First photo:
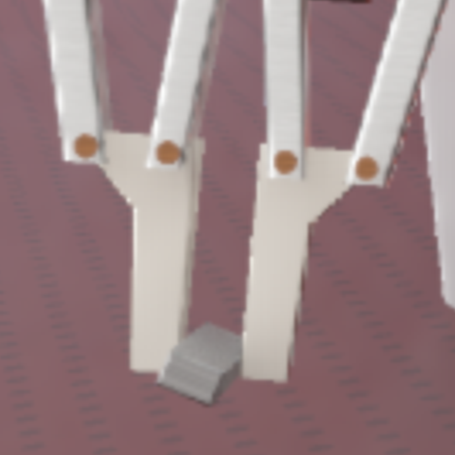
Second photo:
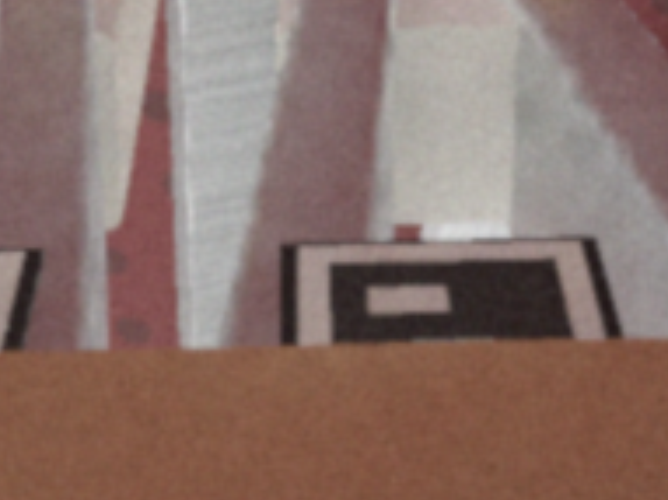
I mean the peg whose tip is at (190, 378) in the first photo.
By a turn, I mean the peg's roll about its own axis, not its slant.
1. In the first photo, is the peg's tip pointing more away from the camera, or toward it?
toward
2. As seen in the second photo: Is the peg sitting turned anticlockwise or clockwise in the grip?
anticlockwise
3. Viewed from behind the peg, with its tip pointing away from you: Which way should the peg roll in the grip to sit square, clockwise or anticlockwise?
clockwise
